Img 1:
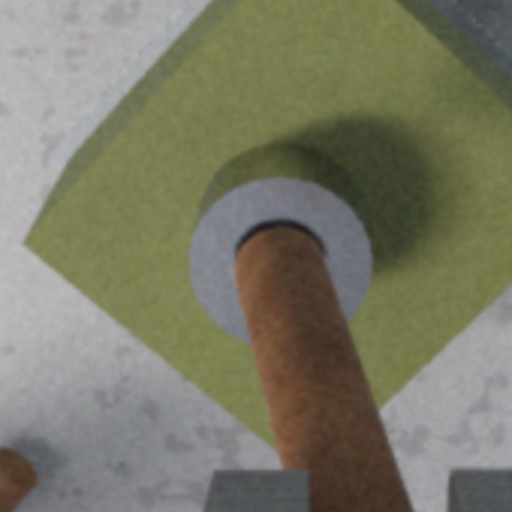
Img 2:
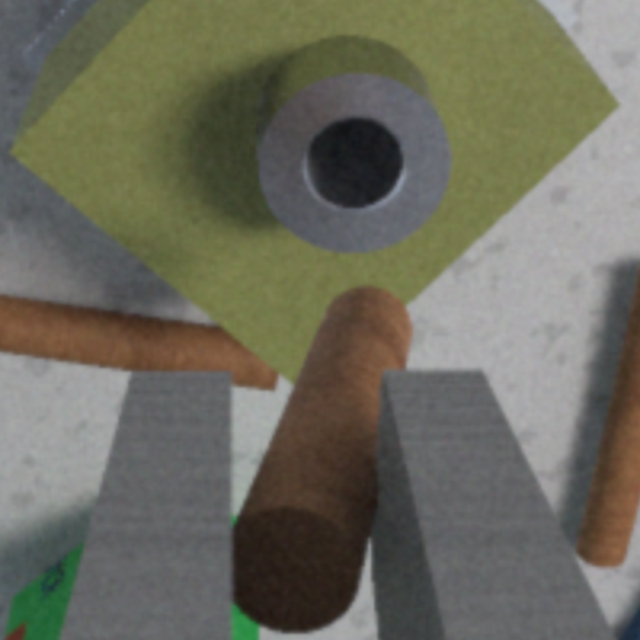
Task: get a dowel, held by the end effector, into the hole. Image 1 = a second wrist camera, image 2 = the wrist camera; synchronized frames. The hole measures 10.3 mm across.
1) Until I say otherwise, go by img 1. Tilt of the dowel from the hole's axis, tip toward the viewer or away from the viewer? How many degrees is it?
toward, 10.7°
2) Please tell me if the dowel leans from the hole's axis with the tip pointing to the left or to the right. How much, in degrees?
left, 10.7°
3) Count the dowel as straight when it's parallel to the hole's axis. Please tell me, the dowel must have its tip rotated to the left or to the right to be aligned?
To the right.
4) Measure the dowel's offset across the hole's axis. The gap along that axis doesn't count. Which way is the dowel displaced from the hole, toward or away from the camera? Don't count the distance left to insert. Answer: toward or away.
toward
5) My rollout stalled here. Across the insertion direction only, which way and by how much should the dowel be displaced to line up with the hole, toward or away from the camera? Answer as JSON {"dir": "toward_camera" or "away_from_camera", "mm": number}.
{"dir": "away_from_camera", "mm": 8.2}
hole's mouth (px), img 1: (280, 265)
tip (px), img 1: (278, 266)
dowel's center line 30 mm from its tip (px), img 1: (339, 468)
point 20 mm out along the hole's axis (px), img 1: (276, 336)
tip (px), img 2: (366, 330)
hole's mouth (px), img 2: (355, 165)
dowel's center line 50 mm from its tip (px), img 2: (296, 552)
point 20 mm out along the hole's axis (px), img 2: (371, 243)
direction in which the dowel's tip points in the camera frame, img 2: [0.18, -0.22, 0.96]
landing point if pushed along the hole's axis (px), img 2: (350, 235)
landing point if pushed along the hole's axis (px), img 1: (282, 195)
